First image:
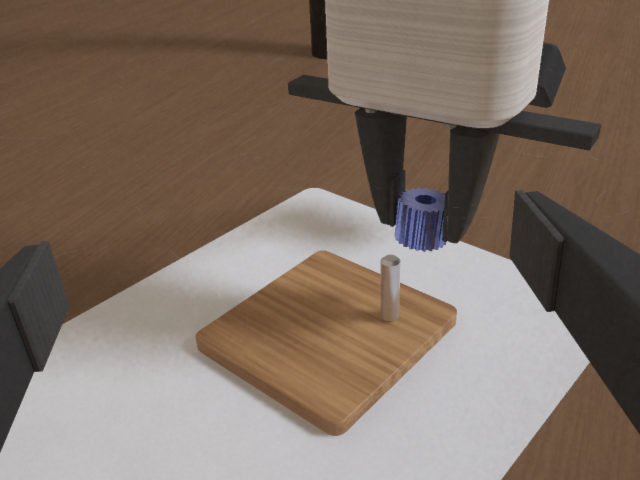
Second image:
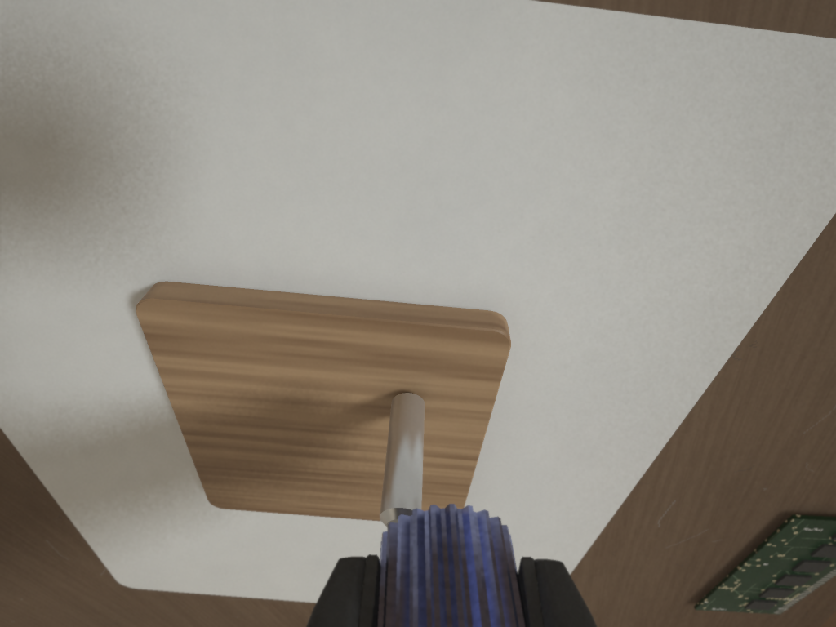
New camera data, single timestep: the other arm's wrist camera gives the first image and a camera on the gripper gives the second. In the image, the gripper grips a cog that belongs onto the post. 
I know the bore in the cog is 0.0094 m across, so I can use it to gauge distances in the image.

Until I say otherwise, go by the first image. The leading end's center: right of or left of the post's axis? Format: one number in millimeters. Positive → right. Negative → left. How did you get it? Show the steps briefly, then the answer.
Leading end at x=420, y=238, post at x=390, y=257
Gap along the axis ≈ 8.1 mm
Pushed straight on, it lands at x=419, y=252
Its miss has a component of 29.2 px right
Scale that way ≈ 2.17 px/mm
Offset = 29.2 / 2.17 = 13.5 mm
Final answer: 13.5

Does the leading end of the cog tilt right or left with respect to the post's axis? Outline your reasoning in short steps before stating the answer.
Leading end at x=420, y=238
10 mm back along its center line: x=423, y=219
If it were straight, that would be at x=421, y=219
The difference has a component of 1.6 px right
At about 2.24 px/mm, that's 1.6 / 2.24 = 0.7 mm
Its tail end leans asin(0.7 / 10) = 4° that way, so its leading end points left
Final answer: Left

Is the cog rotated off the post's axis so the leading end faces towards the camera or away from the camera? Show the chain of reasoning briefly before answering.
If it were straight, the cog would be seen about 58° from end-on
It's seen about 60° from end-on
Its tail end leans 60 - 58 = 2° away from the camera, so its leading end points towards the camera
Final answer: Towards

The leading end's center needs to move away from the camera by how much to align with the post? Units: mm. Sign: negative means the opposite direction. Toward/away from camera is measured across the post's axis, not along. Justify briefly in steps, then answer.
The first image: leading end at x=420, y=238, post at x=390, y=257
The second image: leading end at x=445, y=541, post at x=399, y=526
Let g be the gap along the axis, d the offset away from the first image's camera, and s the offset to the right in the first image
s ≈ 13.5 mm
In the first image it looks 9.4 mm out along the axis: 0.83 g + 0.56 d - 0.02 s = 9.4
In the second image it looks 2.1 mm out along the axis: 0.9 g - 0.38 d - 0.23 s = 2.1
Solving: g = 8.0 mm, d = 5.3 mm
Final answer: -5.3
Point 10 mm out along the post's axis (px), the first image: x=390, y=239
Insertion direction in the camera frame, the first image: [0.04, 0.84, 0.54]
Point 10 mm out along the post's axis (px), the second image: x=396, y=575
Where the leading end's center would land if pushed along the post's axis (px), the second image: x=445, y=500
